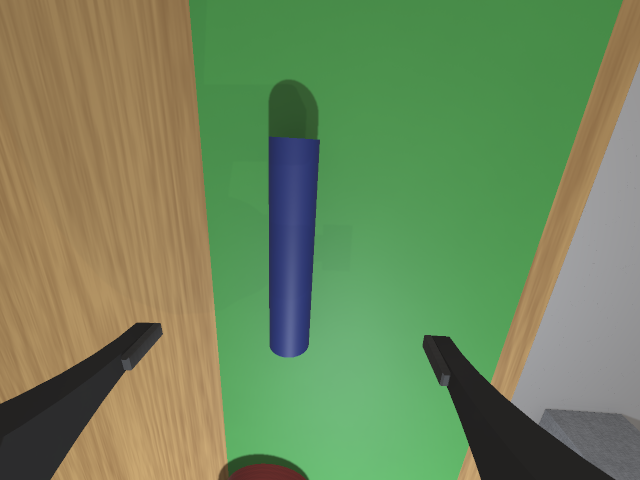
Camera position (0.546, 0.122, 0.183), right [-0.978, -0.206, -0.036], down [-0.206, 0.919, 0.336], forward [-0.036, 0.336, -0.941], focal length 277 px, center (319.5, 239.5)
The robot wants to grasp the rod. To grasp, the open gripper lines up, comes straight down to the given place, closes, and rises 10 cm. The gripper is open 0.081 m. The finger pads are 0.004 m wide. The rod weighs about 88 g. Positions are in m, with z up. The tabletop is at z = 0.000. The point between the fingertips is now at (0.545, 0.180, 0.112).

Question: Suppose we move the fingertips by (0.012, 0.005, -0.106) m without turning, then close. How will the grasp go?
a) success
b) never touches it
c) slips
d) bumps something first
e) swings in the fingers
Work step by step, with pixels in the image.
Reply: Open fingertips: (233, 232) and (352, 236)
Their height above the table: 0.006 m
Way in: clear.
The fingers overlap it by 0.023 m from their tips.
Width at the pads: 0.028 m
Once gripped, the pads press on it head-on.
Weight: about 88 g
Center of mass: (291, 254), 0.011 m horizontally from the middle of where it's gripped
The pads can hold that.
Answer: a

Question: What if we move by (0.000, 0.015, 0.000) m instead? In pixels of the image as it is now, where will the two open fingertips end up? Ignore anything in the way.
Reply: (162, 365) and (407, 377)

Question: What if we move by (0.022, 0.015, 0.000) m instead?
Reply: (96, 353) and (342, 364)

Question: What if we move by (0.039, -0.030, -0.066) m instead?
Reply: (160, 180) and (323, 185)
